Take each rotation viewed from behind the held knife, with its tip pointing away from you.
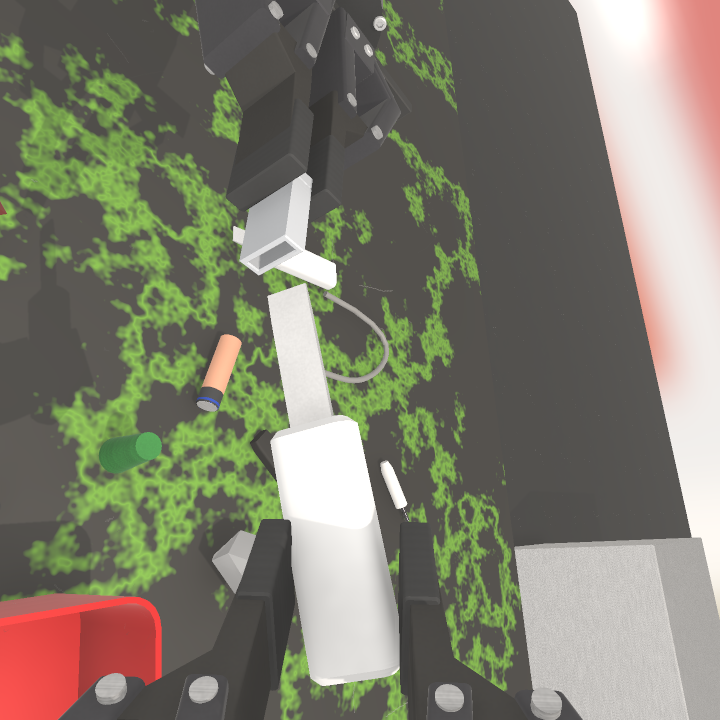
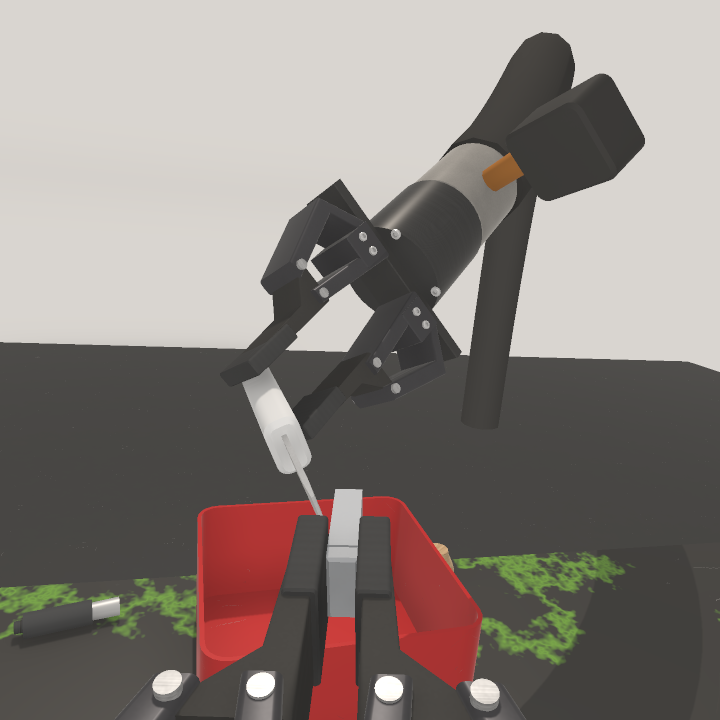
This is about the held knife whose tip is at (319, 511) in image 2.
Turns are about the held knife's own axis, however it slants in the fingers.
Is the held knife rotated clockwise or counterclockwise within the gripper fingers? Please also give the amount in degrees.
Counterclockwise, 16.7 degrees

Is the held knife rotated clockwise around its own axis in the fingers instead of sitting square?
No
